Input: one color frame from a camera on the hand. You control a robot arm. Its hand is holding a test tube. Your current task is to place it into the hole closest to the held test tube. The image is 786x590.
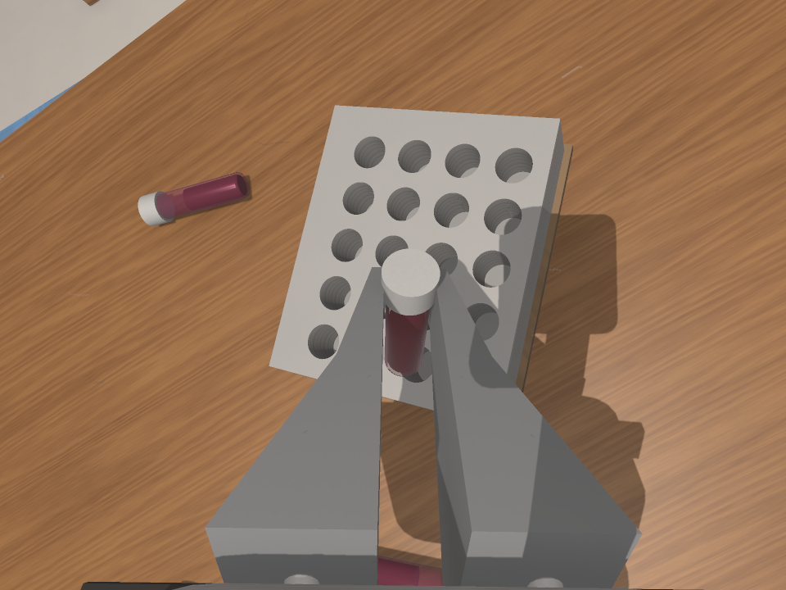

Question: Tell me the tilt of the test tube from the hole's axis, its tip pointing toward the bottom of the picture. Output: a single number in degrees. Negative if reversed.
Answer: 26
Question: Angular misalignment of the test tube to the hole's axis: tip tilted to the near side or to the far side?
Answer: Far side
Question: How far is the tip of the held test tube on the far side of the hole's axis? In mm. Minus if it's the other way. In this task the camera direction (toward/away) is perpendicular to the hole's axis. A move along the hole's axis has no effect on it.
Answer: 0.2
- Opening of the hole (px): (416, 363)
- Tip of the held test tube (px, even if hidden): (403, 360)
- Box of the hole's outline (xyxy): [398, 345, 434, 382]
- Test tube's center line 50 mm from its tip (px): (410, 273)
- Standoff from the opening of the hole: 13.8 mm
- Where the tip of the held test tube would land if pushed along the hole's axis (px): (416, 363)
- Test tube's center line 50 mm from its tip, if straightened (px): (337, 347)
